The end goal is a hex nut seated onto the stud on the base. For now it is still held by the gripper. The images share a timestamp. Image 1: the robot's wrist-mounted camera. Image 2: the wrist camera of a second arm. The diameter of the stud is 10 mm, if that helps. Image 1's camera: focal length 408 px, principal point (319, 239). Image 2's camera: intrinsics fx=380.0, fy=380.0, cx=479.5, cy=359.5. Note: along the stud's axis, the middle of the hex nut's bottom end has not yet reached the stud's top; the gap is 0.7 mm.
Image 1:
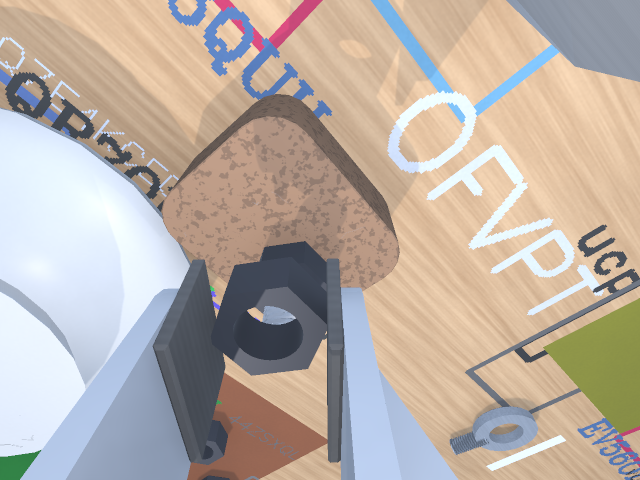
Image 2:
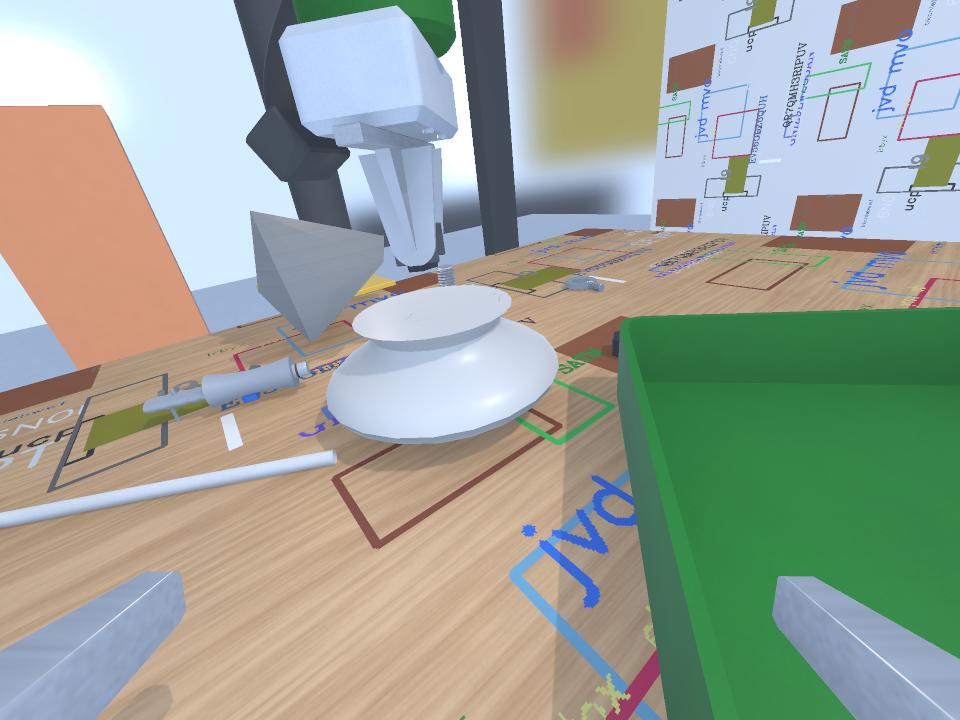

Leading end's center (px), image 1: (274, 300)
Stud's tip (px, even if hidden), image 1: (284, 344)
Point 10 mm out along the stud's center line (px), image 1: (280, 390)
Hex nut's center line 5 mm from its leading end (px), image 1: (270, 319)
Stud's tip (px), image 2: (444, 266)
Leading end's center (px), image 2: (423, 267)
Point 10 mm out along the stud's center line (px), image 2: (441, 248)
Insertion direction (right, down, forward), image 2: [0.12, 0.89, 0.44]
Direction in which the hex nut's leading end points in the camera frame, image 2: [0.18, 0.88, 0.43]
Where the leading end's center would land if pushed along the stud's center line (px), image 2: (424, 269)
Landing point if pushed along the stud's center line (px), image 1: (274, 297)

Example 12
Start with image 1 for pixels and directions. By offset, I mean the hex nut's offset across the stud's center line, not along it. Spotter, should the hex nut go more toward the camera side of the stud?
No

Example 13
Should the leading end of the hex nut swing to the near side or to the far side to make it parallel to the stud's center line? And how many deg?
Near side, 3.8°

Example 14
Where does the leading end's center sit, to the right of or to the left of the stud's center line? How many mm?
Left, 3 mm

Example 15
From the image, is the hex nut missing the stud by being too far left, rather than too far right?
Yes
